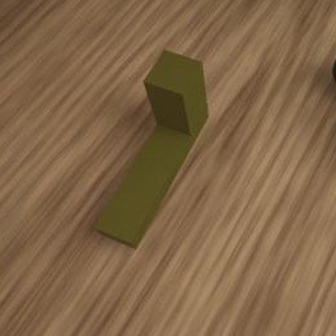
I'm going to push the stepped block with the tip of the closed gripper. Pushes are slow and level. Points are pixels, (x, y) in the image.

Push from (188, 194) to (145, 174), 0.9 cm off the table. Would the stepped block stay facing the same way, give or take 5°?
No.
